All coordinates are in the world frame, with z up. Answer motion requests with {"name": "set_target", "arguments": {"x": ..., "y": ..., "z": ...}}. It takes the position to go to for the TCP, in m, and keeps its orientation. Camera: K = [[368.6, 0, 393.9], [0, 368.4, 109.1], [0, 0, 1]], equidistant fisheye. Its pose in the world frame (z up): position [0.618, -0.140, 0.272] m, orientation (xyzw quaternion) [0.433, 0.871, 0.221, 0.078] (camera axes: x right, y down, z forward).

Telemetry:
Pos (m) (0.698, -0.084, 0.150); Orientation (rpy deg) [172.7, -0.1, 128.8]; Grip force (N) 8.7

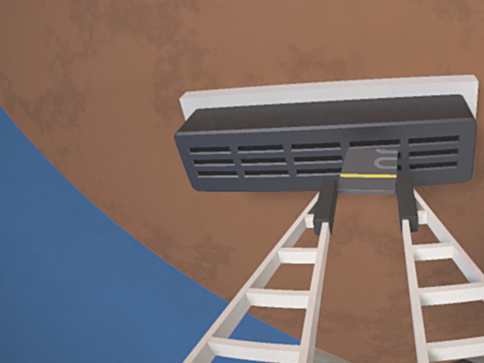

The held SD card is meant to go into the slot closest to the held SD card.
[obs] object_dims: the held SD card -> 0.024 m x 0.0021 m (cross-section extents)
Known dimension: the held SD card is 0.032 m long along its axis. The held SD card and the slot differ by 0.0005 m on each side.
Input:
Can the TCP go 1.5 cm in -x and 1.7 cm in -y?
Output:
{"name": "set_target", "arguments": {"x": 0.683, "y": -0.101, "z": 0.150}}
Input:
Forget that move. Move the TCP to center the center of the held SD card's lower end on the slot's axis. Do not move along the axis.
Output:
{"name": "set_target", "arguments": {"x": 0.698, "y": -0.083, "z": 0.150}}
